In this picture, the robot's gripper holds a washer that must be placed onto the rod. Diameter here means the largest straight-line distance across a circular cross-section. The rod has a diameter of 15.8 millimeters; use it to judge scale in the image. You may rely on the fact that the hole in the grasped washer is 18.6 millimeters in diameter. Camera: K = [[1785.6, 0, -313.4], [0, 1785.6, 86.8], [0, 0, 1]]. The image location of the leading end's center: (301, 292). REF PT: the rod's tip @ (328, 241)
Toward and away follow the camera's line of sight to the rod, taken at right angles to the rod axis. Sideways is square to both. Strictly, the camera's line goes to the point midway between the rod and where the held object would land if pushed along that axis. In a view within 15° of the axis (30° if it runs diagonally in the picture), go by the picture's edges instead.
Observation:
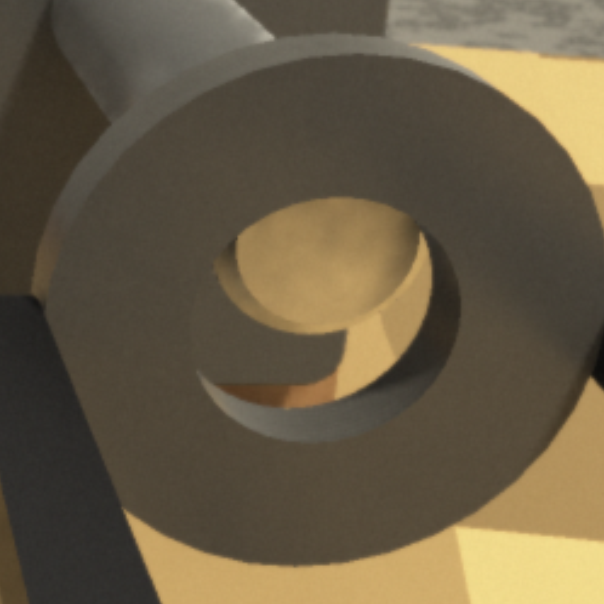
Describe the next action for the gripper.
Move the washer 4 mm to the right and 2 mm nearer to the camera. Then slide it straight on.
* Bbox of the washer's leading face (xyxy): [30, 34, 574, 526]
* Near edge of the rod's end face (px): (275, 177)
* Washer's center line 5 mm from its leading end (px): (324, 322)
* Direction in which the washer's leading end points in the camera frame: [0.00, -0.31, 0.95]
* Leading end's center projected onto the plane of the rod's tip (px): (300, 291)
